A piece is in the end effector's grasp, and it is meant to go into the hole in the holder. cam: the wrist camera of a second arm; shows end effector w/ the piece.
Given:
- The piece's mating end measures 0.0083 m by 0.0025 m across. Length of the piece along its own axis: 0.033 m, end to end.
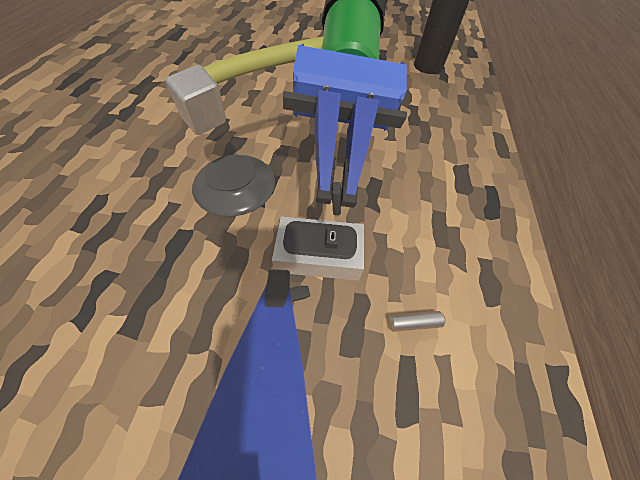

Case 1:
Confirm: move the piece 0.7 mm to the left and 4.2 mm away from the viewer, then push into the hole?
Not yet. Swing the piece's top 6° to the right and 6° away from the viewer, pivoting on its tip. Then make that move, and slide it straight in.
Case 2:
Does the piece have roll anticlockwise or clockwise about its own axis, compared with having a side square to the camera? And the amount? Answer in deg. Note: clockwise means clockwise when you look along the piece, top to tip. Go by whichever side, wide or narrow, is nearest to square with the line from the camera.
Unclear from this view: somewhere between 29° clockwise and 2° anticlockwise. I'd look again from closer, or from another side.
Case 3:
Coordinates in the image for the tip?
[337, 213]
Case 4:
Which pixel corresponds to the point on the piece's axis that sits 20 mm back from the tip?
[336, 199]
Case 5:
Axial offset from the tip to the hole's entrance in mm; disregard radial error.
41.3 mm
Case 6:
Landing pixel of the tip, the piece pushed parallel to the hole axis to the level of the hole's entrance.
[332, 239]
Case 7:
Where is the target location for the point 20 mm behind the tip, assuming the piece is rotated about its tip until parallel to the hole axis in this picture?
[340, 197]
